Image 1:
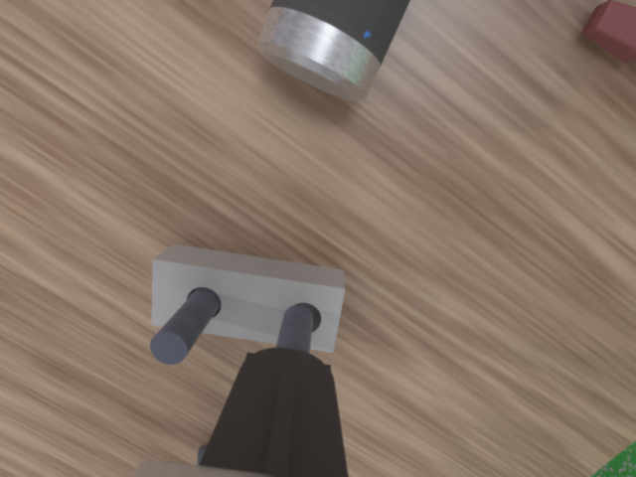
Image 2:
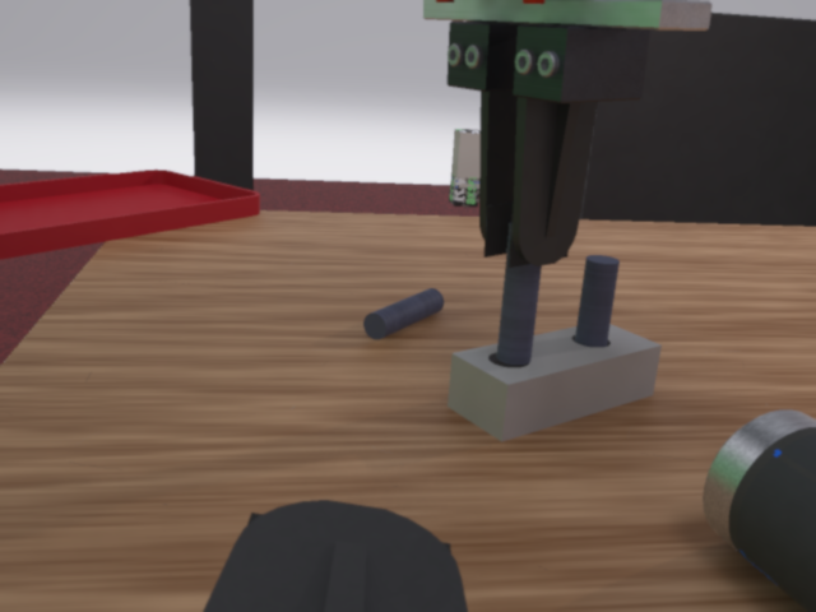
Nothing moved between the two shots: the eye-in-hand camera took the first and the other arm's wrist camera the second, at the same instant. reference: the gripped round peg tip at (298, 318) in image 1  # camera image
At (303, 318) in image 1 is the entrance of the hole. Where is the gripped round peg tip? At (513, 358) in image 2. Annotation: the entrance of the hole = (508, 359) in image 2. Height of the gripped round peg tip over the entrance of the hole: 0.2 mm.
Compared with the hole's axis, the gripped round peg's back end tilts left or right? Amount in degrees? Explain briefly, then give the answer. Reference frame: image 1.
Tip at (298, 318)
10 mm back along its center line: (295, 333)
If it were straight, that would be at (295, 333)
The difference has a component of 0.2 px right
At about 3.16 px/mm, that's 0.2 / 3.16 = 0.1 mm
Its back end leans asin(0.1 / 10) = 1° that way, so its tip points left
So: right, 1°

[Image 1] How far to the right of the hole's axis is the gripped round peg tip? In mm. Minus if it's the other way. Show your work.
Tip at (298, 318), hole at (303, 318)
Gap along the axis ≈ 0.2 mm
Pushed straight in, it lands at (298, 317)
Its miss has a component of 5.5 px left
Scale that way ≈ 2.9 px/mm
Offset = 5.5 / 2.9 = 1.9 mm
So: -1.9
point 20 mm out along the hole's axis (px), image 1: (298, 353)
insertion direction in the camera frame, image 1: [0.04, -0.27, 0.96]
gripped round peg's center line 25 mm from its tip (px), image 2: (522, 276)
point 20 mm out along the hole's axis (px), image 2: (516, 294)
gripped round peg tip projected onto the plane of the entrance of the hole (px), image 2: (513, 358)

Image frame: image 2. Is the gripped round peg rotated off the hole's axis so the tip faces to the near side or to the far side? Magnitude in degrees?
0°
